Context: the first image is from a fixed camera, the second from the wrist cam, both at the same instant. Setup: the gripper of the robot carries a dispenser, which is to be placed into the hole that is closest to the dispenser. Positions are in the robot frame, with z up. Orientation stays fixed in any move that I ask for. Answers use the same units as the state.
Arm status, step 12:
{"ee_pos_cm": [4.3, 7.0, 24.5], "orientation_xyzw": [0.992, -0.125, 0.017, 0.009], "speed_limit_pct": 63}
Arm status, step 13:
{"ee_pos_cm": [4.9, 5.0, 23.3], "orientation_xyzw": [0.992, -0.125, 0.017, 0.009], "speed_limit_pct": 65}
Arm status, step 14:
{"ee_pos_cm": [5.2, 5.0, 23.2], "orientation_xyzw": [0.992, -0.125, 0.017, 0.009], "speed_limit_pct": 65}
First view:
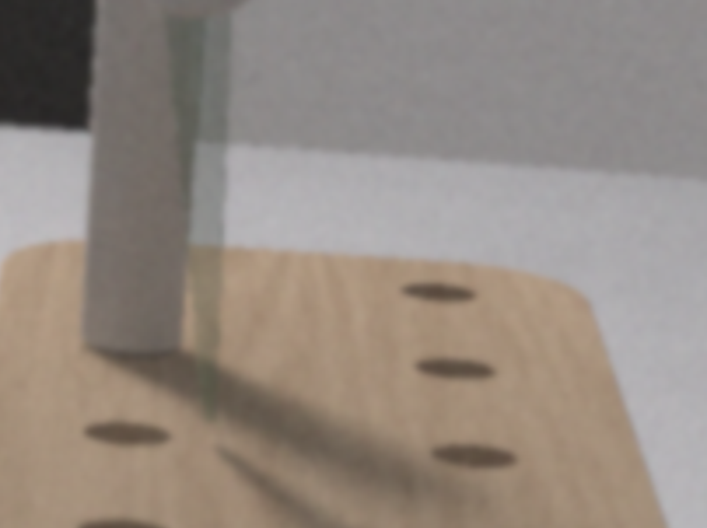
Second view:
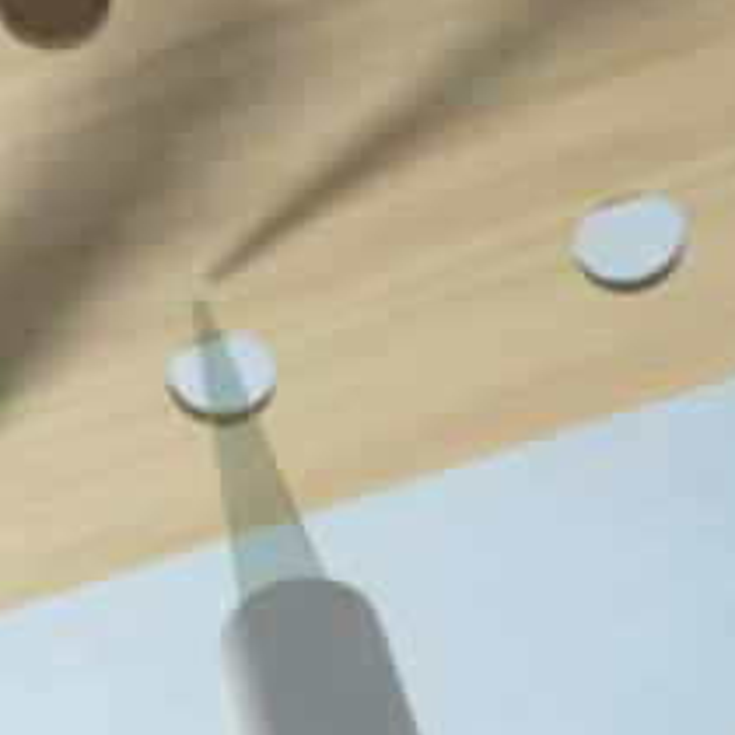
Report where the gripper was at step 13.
[4.9, 5.0, 23.3]
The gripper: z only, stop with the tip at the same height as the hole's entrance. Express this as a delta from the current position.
[0.0, 0.0, -0.2]
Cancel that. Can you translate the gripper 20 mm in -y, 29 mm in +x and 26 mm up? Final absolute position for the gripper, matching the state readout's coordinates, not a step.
[8.1, 3.0, 25.8]
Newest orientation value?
[0.992, -0.125, 0.017, 0.009]
